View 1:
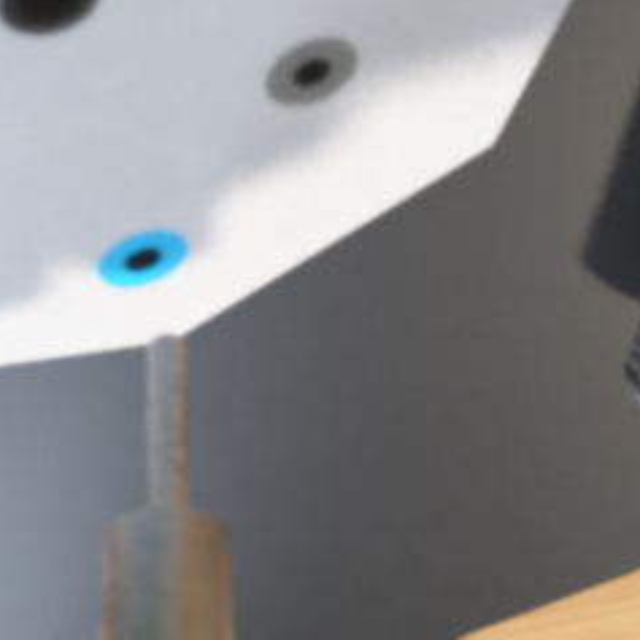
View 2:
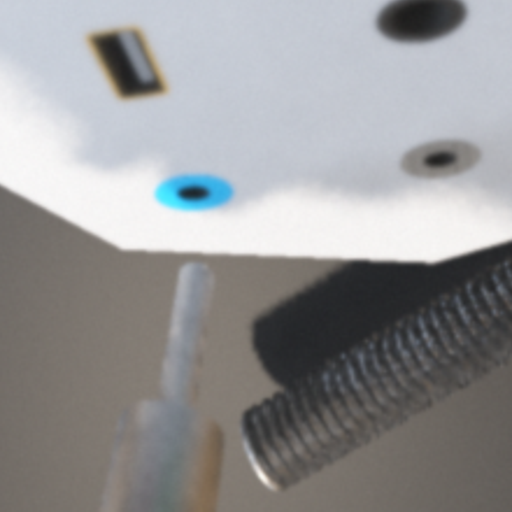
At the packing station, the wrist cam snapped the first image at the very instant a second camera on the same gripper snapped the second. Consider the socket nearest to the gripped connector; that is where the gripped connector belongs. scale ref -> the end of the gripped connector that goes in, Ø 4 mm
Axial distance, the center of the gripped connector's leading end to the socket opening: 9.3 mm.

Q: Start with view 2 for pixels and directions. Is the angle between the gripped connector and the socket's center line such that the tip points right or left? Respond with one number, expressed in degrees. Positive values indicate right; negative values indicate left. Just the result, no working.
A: 11.3
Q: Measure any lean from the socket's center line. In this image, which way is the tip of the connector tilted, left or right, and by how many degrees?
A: Right, 11.3 degrees
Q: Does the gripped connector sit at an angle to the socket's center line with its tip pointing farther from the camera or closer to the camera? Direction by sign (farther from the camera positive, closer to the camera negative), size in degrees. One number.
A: 10.7
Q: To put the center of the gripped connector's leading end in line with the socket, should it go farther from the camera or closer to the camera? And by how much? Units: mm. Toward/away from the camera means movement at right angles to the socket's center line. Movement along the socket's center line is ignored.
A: 0 mm
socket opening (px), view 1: (143, 259)
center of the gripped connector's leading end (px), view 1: (167, 339)
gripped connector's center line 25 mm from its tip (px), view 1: (167, 624)
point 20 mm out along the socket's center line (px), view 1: (197, 444)
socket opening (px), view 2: (193, 193)
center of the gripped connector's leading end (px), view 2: (197, 269)
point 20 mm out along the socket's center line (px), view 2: (203, 368)
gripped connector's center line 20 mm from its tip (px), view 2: (168, 449)
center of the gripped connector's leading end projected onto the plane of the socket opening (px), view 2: (193, 193)
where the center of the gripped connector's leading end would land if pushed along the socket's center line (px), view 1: (143, 259)
